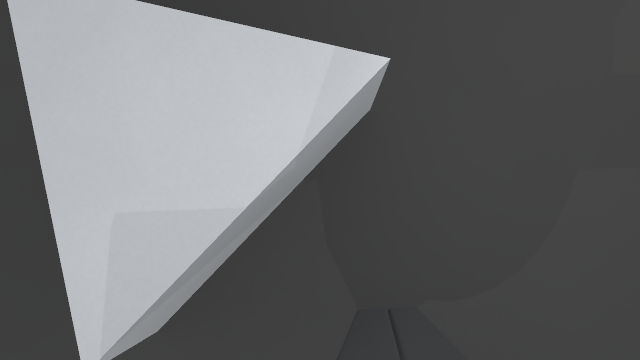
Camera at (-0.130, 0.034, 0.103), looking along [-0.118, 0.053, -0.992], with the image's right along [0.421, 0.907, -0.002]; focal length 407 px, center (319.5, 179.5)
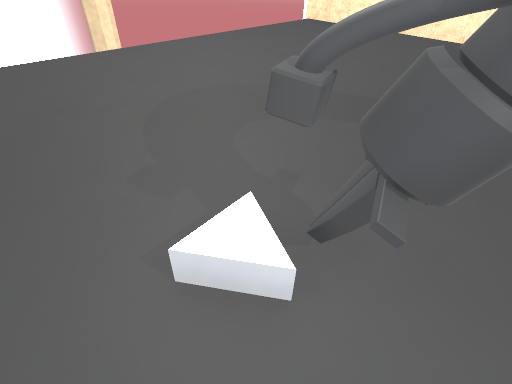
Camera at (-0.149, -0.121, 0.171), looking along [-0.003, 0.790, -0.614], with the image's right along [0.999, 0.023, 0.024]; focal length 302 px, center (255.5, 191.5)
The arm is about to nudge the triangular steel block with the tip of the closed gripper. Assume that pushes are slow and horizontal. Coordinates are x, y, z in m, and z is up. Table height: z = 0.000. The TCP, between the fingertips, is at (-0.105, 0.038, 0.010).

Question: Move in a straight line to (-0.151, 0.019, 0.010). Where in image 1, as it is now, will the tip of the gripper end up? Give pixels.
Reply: (224, 179)

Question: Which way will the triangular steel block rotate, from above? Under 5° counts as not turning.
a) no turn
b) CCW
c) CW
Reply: a

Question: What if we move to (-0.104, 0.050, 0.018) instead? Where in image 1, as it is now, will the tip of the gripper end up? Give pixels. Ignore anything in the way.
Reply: (445, 321)
